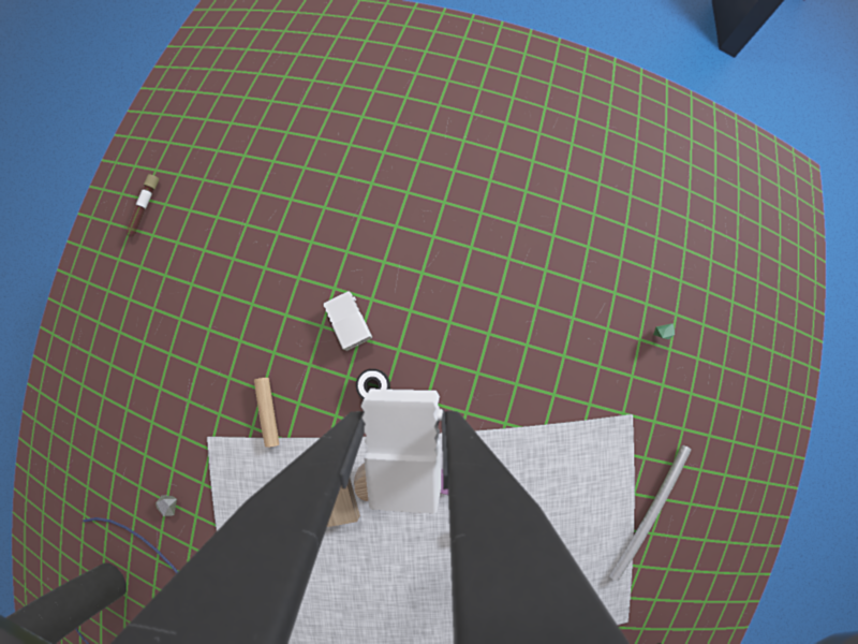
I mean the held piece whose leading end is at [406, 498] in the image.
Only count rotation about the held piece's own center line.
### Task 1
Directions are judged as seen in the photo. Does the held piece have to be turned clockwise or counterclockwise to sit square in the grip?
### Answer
counterclockwise
